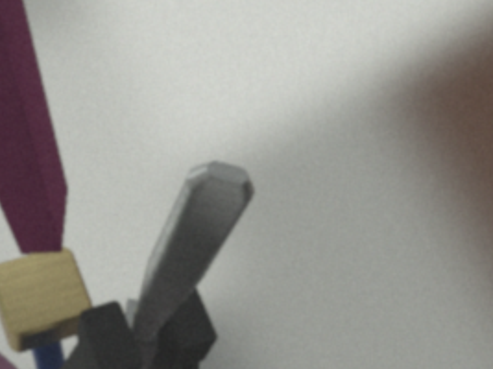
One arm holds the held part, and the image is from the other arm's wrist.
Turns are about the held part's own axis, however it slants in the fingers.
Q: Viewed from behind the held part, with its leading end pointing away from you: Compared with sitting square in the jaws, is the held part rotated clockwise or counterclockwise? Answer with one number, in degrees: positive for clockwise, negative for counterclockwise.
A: -30
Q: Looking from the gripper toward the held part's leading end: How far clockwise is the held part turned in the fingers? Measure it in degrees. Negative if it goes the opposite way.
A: -30
